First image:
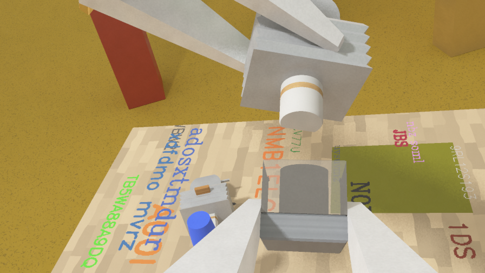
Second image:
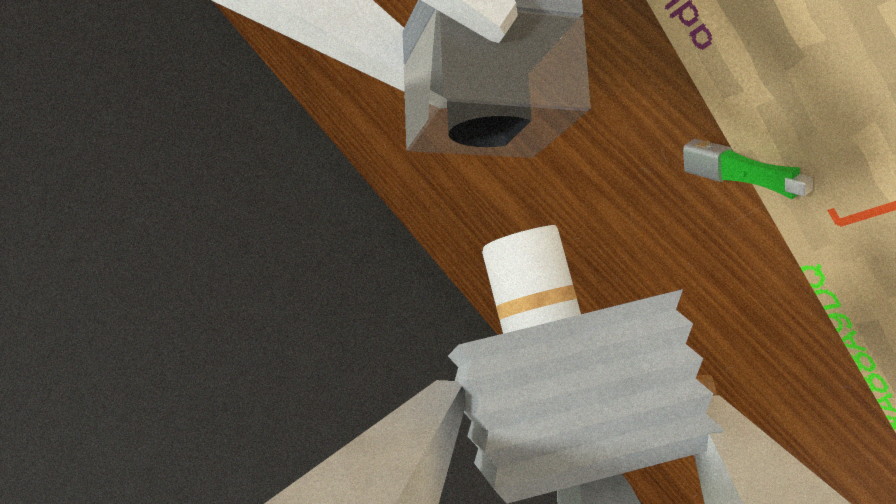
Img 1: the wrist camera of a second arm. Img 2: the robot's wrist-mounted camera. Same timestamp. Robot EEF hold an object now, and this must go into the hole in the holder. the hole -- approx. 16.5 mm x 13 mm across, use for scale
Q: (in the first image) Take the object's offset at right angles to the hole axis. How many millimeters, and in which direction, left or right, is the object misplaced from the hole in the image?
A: 1.3 mm, left
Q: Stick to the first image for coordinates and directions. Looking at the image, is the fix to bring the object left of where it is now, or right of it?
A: The fix is to bring it right.
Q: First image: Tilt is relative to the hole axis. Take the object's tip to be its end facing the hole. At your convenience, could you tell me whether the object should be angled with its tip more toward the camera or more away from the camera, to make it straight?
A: Away
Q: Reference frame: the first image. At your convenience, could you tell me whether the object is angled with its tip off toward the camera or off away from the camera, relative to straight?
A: Toward
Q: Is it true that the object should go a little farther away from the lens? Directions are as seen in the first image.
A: No
